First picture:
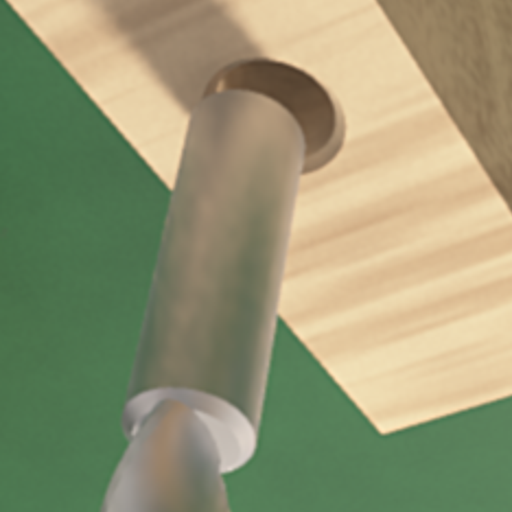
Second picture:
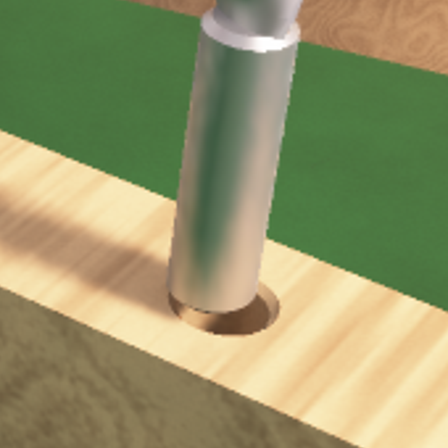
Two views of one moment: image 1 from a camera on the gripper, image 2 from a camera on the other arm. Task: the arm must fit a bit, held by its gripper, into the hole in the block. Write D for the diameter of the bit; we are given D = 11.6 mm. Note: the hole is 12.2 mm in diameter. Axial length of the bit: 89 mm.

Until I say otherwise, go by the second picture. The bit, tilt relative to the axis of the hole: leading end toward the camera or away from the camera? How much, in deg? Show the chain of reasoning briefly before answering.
If it were straight, the bit would be seen about 54° from end-on
It's seen about 54° from end-on
Its tail end leans 54 - 54 = 0°
Final answer: 0°

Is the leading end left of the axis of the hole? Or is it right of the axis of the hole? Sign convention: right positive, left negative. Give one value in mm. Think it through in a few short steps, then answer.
Leading end at [210, 292], hole at [223, 301]
Gap along the axis ≈ 2.1 mm
Pushed straight in, it lands at [208, 305]
Its miss has a component of 15.2 px left
Scale that way ≈ 7.82 px/mm
Offset = 15.2 / 7.82 = 1.9 mm
Final answer: -1.9

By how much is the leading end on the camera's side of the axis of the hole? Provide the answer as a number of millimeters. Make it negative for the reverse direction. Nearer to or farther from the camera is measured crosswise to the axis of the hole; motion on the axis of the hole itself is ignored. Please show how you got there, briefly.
The second picture: leading end at [210, 292], hole at [223, 301]
The first picture: leading end at [248, 131], hole at [274, 119]
Let g be the gap along the axis, d the offset away from the second picture's camera, and s the offset to the right in the second picture
s ≈ -1.9 mm
In the second picture it looks 1.0 mm out along the axis: 0.81 g + 0.59 d = 1.0
In the first picture it looks 1.7 mm out along the axis: 0.65 g - 0.7 d + 0.3 s = 1.7
Solving: g = 2.1 mm, d = -1.3 mm
Final answer: +1.3

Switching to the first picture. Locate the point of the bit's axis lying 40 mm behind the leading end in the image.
[186, 443]

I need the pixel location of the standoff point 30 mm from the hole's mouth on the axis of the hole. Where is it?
[233, 341]

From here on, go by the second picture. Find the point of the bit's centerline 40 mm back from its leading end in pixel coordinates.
[251, 17]

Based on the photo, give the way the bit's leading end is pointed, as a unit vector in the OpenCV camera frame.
[-0.04, 0.80, 0.59]

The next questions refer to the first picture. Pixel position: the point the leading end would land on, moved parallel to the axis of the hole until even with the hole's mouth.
[251, 116]

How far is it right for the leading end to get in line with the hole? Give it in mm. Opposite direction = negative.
+2.3

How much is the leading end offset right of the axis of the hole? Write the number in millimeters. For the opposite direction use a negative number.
-2.3
